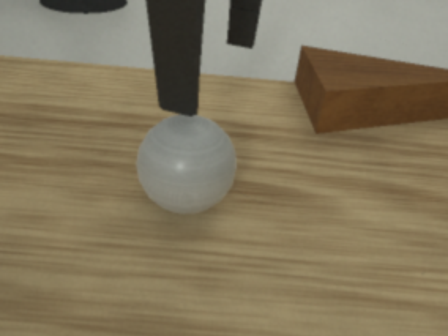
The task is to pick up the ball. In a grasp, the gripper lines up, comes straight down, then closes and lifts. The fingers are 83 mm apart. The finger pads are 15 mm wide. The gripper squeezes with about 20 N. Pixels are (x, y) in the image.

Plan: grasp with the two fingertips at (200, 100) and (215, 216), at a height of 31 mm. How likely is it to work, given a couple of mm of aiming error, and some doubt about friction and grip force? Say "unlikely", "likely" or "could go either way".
could go either way
